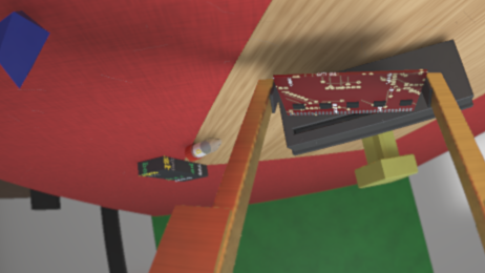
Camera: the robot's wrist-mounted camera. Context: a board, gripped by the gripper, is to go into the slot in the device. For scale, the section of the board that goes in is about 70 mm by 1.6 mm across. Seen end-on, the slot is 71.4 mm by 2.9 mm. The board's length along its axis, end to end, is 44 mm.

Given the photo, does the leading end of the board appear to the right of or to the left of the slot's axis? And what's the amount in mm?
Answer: Right, 0.4 mm
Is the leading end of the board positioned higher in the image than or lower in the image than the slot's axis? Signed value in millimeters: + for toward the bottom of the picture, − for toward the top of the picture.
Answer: -0.3
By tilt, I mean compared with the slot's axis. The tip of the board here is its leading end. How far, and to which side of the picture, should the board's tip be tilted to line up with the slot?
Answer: 8.4° to the right
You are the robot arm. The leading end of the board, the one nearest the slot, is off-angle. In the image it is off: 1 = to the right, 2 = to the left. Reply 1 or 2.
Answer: 2
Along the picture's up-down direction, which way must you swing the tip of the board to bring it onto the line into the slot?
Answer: Upward
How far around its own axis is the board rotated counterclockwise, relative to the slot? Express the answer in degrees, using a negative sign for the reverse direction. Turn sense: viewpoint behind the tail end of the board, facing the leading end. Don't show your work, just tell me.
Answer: -10.6
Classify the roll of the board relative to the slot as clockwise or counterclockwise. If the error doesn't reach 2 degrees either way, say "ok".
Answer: Clockwise
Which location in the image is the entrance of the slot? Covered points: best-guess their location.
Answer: (352, 115)
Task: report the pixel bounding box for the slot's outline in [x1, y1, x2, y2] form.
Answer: [293, 96, 412, 133]
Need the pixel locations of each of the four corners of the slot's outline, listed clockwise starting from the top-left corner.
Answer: (293, 128), (411, 96), (412, 101), (293, 133)
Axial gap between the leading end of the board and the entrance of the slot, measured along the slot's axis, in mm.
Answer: 7.3 mm
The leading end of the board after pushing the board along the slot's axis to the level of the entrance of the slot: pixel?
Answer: (352, 115)
